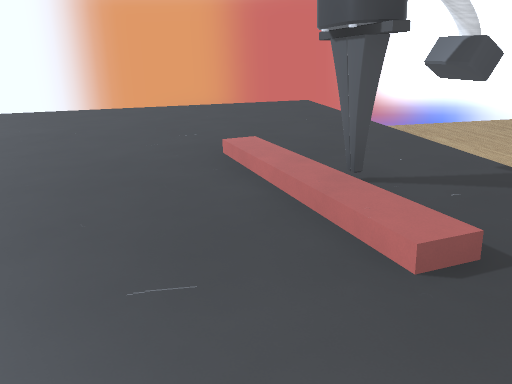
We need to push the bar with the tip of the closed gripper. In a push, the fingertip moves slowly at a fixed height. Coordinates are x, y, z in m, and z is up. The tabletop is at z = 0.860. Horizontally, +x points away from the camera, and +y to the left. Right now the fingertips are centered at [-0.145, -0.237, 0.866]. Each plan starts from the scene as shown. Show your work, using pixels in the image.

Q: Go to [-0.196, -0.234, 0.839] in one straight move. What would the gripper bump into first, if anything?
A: Path of the gripper's tip: [354, 171] to [366, 235]
Height above the table: 0.006 m to -0.021 m
After 0.015 m, a finger hits the table at [356, 183].
Answer: The table

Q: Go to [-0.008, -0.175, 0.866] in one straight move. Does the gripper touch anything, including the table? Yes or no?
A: Path of the gripper's tip: [354, 171] to [262, 140]
Height above the table: 0.006 m to 0.006 m
Nothing is in the way.
Answer: No

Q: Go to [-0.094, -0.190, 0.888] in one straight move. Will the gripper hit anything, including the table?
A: Path of the gripper's tip: [354, 171] to [281, 132]
Height above the table: 0.006 m to 0.028 m
Nothing is in the way.
Answer: No

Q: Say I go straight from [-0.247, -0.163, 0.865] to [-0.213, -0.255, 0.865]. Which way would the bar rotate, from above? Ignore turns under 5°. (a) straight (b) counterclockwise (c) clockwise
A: Center of mass: [300, 175]
Path: [245, 230] to [413, 202]
Looking along the push, its line passes 0.076 m right of the center of mass.
Pushing on the right turns it counterclockwise.
Answer: b

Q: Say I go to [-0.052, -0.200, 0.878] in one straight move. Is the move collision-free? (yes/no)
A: Path of the gripper's tip: [354, 171] to [290, 135]
Height above the table: 0.006 m to 0.018 m
Nothing is in the way.
Answer: yes
